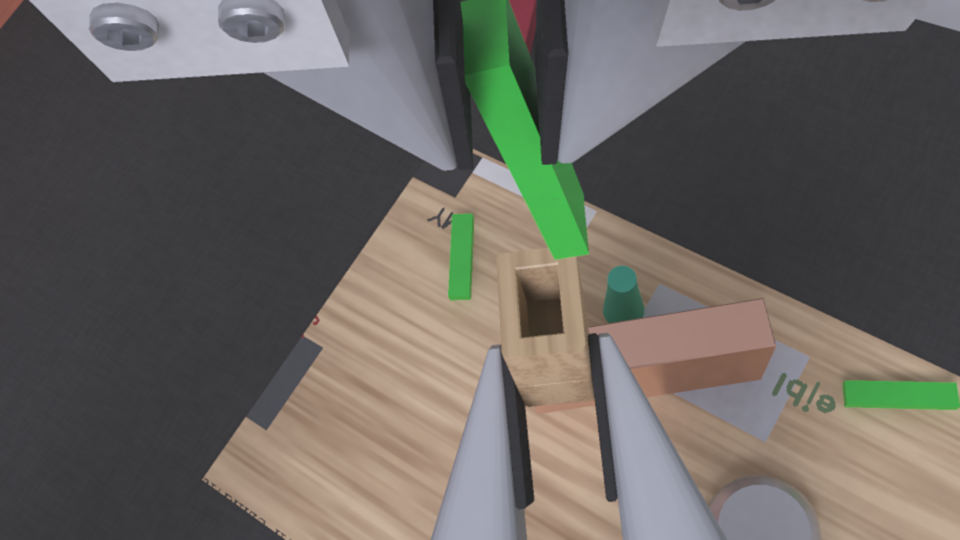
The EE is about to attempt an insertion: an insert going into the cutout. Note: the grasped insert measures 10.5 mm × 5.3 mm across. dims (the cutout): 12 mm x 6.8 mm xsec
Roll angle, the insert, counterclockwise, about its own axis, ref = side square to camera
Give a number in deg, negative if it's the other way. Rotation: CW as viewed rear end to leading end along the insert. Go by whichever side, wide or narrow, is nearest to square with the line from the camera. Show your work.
Across its leading end, its midline runs from [552, 229] to [586, 223]
Square to the camera, that would run from [553, 233] to [585, 219]
So it's rolled about 16° clockwise
So: -16
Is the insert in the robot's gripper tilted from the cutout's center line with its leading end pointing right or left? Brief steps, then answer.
Leading end at [569, 226]
30 mm back along its center line: [518, 110]
If it were straight, that would be at [547, 109]
The difference has a component of 28.9 px left
At about 8.21 px/mm, that's 28.9 / 8.21 = 3.5 mm
Its rear end leans asin(3.5 / 30) = 7° that way, so its leading end points right
So: Right
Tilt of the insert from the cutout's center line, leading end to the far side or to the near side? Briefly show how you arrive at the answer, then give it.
If it were straight, the insert would be seen about 29° from end-on
It's seen about 31° from end-on
Its rear end leans 31 - 29 = 2° to the far side, so its leading end points to the near side
So: Near side
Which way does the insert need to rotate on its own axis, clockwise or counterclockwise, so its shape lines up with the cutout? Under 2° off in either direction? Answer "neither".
neither
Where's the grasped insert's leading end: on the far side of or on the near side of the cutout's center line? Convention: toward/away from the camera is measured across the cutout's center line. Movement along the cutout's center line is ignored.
Far side
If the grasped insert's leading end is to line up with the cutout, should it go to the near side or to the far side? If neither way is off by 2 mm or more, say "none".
Near side
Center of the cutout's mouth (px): [539, 299]
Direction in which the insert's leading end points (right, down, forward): [0.30, 0.43, 0.85]
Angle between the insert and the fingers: 19°
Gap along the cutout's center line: 9.9 mm
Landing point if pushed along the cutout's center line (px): [574, 255]
